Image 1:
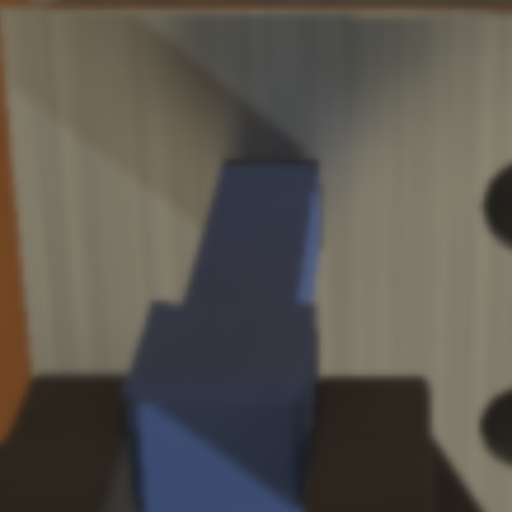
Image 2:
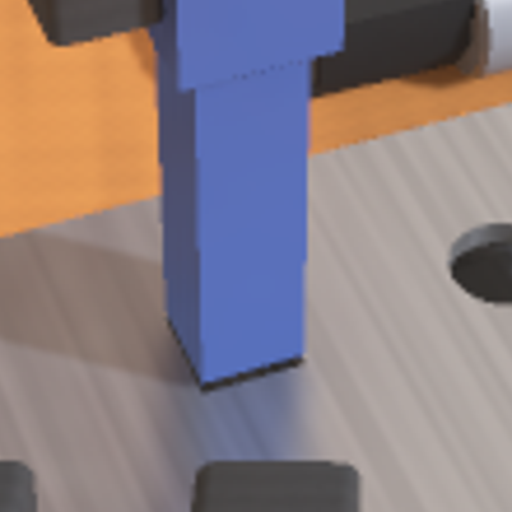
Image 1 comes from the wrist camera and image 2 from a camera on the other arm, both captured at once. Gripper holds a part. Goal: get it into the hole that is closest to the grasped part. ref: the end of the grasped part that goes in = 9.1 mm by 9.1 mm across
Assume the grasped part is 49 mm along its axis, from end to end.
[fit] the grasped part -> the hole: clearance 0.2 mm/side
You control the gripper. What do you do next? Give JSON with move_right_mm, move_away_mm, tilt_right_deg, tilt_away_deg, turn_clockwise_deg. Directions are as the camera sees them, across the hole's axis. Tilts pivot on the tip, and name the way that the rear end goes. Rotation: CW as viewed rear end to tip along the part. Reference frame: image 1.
{"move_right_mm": 0.0, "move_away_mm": 0.1, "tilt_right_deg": 0, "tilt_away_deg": 0, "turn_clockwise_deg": 0}
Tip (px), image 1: [271, 208]
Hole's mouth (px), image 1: [272, 204]
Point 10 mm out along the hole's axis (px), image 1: [264, 245]
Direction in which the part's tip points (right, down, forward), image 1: [0.01, -0.43, 0.90]
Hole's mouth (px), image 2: [234, 340]
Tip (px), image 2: [234, 331]
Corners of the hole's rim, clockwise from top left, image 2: [163, 316], [266, 288], [306, 363], [202, 394]
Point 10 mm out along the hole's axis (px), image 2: [234, 257]
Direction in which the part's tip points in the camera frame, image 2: [-0.03, 0.66, 0.75]
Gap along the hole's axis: 1 mm
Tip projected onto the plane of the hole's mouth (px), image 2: [234, 339]
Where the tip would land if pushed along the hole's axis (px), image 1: [271, 204]
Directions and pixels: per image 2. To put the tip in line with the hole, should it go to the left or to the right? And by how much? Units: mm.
0 mm
